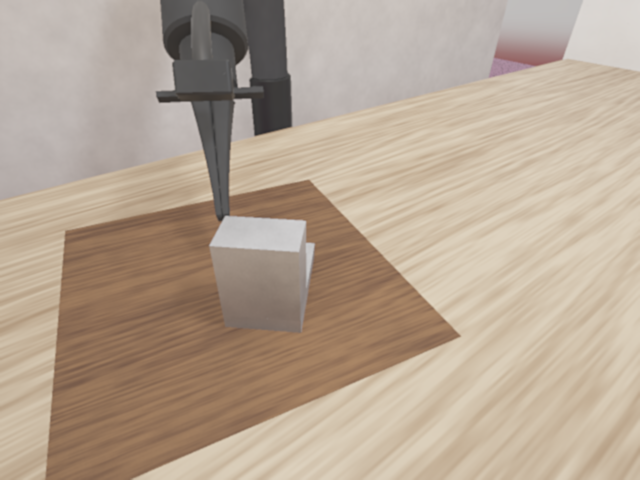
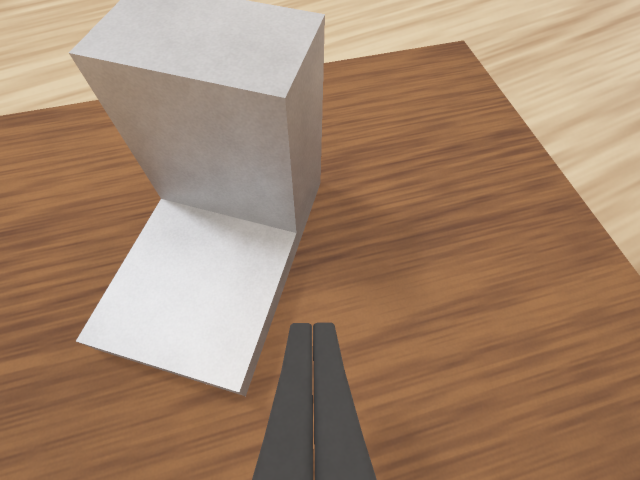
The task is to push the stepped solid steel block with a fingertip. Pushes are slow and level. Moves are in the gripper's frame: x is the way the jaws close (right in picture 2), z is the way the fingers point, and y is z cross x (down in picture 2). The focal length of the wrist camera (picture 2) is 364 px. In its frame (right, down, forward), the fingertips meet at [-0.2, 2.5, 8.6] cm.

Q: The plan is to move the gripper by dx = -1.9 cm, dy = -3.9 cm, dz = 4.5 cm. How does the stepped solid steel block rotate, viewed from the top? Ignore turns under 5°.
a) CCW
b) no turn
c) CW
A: a
